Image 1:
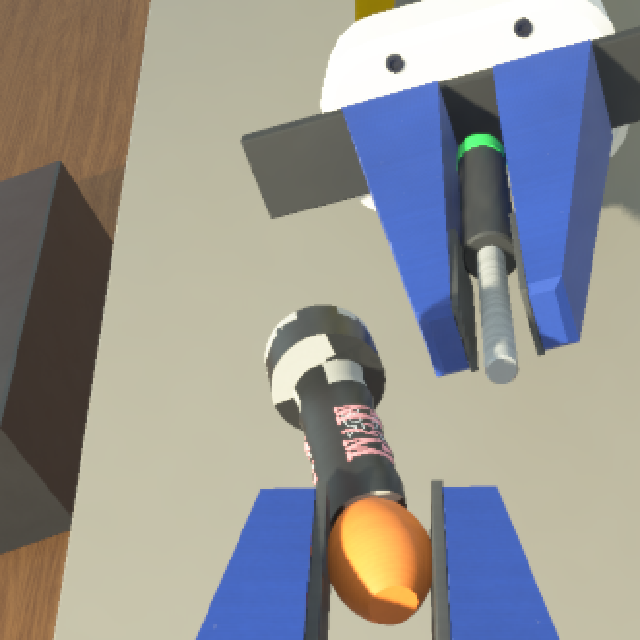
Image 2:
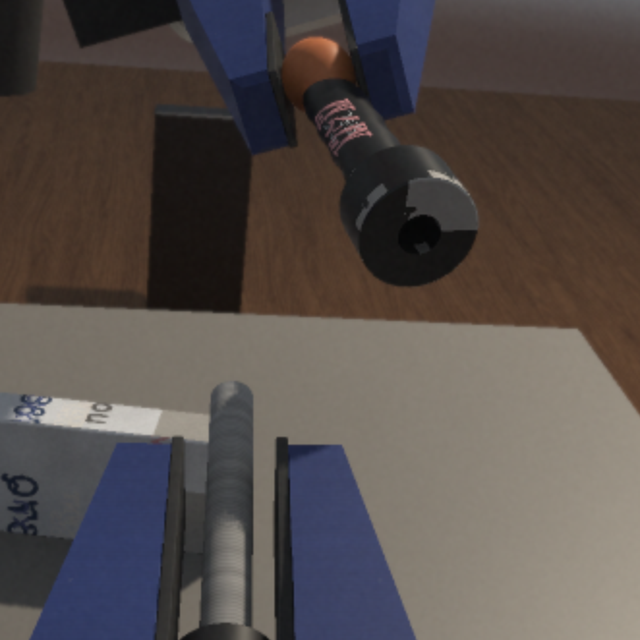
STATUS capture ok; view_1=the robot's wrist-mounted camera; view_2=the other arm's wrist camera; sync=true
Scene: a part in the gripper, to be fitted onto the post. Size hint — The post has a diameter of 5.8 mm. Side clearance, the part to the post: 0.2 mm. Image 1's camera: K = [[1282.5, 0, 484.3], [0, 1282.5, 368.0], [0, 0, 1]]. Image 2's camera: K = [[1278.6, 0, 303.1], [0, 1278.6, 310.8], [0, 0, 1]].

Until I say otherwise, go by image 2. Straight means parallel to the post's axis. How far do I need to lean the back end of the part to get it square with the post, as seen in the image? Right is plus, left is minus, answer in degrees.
12°

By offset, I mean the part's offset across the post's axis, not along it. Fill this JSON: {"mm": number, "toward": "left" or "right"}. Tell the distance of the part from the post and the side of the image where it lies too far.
{"mm": 27.3, "toward": "right"}

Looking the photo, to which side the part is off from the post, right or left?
Right

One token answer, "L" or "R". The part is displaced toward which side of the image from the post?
R

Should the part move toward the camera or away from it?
away
